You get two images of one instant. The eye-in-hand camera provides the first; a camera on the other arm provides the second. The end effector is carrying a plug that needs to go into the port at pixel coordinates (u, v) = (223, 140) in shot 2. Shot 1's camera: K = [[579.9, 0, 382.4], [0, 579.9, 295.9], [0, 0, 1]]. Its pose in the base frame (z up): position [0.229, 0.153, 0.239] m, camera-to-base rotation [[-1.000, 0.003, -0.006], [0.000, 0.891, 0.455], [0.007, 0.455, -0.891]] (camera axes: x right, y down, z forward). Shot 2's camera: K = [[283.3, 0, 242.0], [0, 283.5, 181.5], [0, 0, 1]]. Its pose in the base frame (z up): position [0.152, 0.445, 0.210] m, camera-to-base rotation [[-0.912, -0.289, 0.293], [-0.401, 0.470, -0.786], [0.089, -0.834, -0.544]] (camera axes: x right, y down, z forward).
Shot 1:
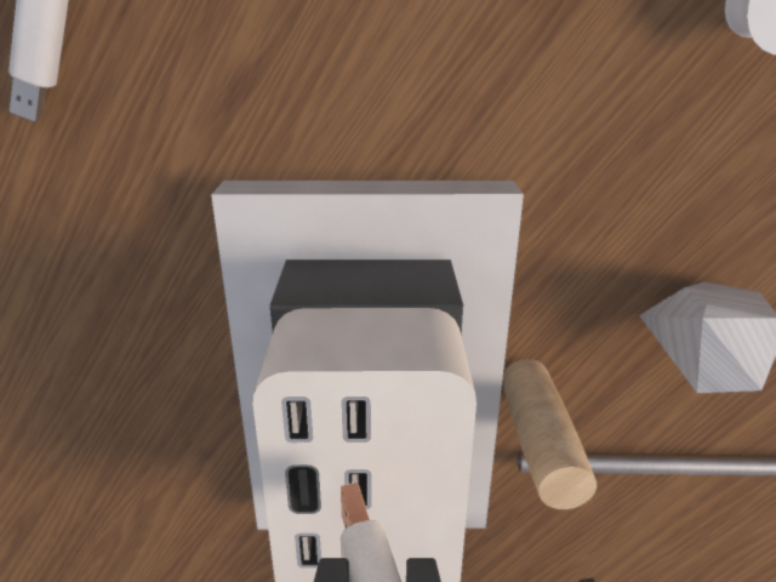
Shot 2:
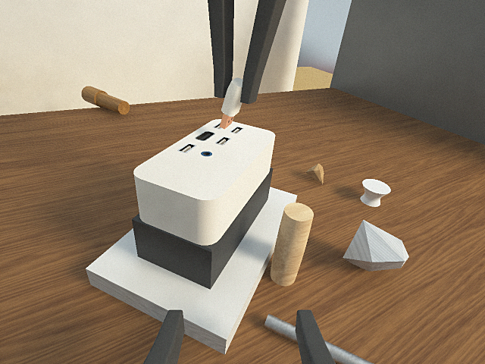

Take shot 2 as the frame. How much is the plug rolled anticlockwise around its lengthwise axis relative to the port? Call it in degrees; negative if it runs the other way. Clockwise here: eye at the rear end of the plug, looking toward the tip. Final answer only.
0

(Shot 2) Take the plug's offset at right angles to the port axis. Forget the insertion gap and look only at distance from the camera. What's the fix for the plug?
Move it toward the camera.

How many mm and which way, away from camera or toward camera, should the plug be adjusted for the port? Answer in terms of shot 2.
6.8 mm toward the camera.

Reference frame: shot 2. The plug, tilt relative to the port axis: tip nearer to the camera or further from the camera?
further
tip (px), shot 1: (349, 499)
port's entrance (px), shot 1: (358, 489)
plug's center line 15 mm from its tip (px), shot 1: (364, 550)
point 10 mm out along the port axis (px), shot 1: (357, 518)
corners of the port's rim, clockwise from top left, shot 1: (348, 472), (367, 472), (367, 506), (349, 506)
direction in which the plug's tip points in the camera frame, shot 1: [-0.28, -0.52, 0.81]
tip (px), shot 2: (225, 124)
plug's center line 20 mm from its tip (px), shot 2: (233, 101)
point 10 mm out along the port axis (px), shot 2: (223, 128)
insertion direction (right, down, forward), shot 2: [-0.09, 0.83, 0.54]
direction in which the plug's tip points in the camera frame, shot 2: [-0.30, 0.67, 0.68]
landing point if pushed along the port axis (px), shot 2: (224, 137)
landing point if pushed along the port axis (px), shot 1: (350, 471)
